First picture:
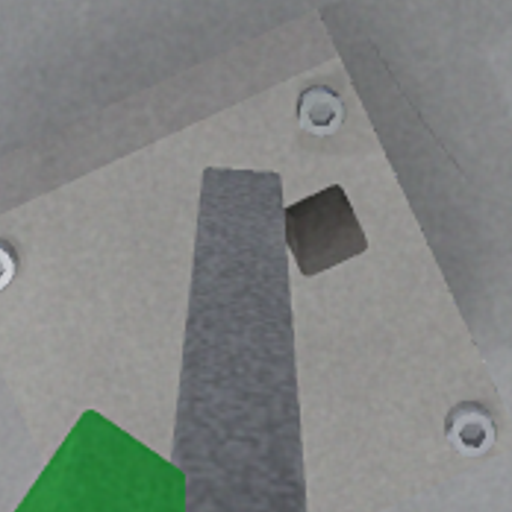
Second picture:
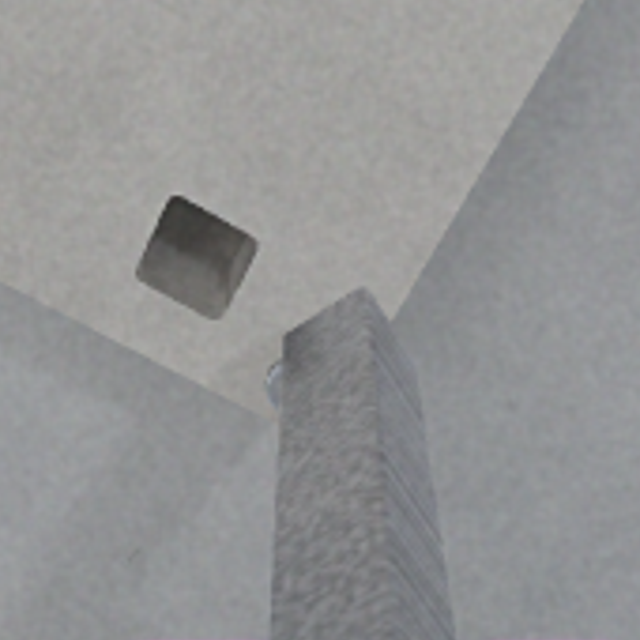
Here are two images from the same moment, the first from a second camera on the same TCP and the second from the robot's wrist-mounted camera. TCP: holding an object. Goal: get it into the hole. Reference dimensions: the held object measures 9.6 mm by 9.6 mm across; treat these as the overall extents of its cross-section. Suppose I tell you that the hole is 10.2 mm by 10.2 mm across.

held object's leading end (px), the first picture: [240, 208]
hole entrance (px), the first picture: [322, 230]
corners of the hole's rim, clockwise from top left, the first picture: [273, 213], [339, 181], [371, 248], [304, 279]
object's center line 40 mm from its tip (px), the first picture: [236, 421]
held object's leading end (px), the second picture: [349, 352]
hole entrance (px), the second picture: [196, 259]
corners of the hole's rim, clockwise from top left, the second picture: [172, 190], [262, 241], [219, 324], [132, 277]
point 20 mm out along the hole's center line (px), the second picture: [174, 339]
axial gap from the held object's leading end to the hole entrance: 18.1 mm
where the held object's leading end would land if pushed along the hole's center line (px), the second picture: [351, 280]
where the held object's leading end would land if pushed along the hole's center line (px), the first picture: [234, 151]
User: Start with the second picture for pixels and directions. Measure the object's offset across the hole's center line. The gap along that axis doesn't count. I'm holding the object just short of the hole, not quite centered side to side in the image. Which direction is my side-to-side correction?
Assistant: Leftward.
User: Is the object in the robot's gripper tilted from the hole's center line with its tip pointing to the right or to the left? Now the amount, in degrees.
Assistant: left, 2°
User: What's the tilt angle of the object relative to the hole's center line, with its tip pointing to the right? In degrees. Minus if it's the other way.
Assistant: -2
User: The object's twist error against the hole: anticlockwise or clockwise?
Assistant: The twist error is clockwise.
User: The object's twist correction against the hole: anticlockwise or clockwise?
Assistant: The twist correction is anticlockwise.
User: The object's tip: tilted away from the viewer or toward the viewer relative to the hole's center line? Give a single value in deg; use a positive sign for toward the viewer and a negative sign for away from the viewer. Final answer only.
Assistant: -2
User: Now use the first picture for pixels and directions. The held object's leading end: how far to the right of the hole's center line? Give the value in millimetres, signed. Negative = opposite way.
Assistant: -9.9
